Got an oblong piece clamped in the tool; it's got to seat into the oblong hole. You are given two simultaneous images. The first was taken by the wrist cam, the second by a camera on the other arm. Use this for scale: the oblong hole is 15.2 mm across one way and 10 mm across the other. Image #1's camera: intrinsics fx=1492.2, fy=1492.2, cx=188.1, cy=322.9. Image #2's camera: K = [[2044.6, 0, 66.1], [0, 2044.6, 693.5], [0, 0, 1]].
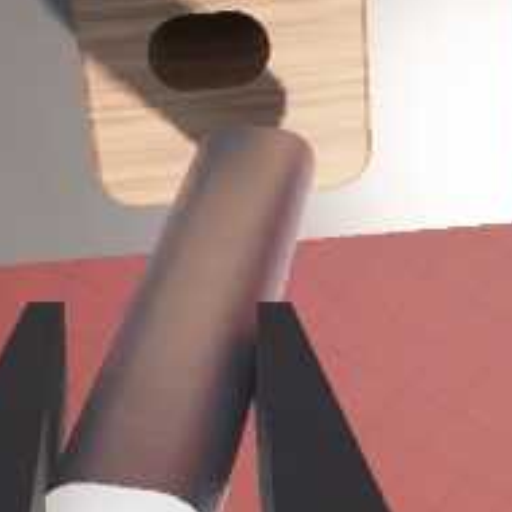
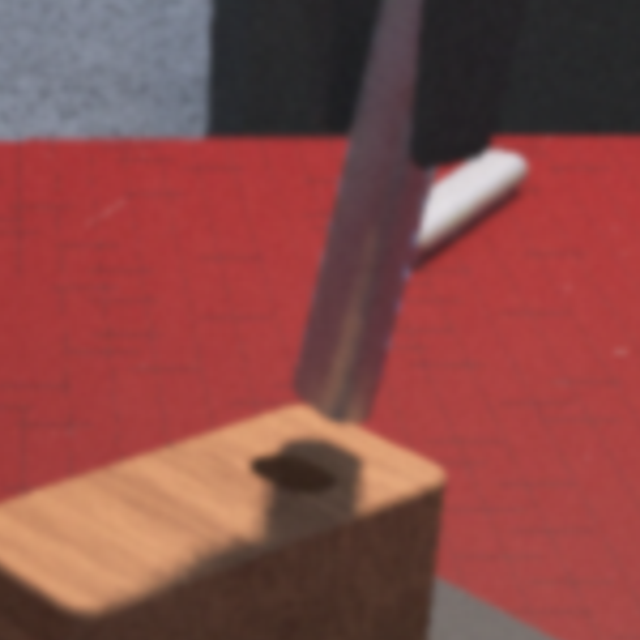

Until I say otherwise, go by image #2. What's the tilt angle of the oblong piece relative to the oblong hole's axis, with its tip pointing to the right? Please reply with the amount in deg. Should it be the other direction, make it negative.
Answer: -8
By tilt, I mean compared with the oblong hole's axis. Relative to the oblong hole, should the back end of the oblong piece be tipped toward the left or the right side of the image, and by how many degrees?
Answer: Toward the left side, 8 degrees
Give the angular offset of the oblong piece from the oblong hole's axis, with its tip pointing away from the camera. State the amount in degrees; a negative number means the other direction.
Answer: 8
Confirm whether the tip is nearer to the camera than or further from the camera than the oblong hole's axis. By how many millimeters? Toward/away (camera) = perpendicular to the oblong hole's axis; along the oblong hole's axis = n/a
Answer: further, 12 mm
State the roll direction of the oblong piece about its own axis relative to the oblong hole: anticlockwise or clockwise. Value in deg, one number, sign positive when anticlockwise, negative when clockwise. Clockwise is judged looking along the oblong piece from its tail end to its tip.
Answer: -6
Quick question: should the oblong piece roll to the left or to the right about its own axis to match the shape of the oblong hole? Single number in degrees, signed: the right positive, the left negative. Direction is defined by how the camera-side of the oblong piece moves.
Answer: 6
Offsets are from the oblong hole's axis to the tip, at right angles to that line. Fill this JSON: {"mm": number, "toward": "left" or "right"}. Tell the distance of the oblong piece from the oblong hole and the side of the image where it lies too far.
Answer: {"mm": 5, "toward": "right"}
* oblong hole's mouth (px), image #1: [209, 51]
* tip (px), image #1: [255, 162]
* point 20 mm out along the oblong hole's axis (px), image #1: [211, 115]
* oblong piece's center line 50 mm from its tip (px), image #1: [173, 392]
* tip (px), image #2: [331, 398]
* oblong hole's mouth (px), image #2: [292, 473]
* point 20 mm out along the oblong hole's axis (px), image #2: [300, 351]
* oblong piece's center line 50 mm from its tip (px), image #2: [406, 99]
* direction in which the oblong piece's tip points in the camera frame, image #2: [-0.13, 0.75, 0.65]
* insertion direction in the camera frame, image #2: [0.00, 0.85, 0.53]
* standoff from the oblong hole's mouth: 8 mm
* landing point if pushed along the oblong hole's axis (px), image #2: [328, 443]
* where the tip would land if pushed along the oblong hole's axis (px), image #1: [253, 137]
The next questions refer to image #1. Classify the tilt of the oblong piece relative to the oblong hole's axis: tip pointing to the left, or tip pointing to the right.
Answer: right
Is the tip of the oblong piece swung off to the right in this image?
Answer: Yes.
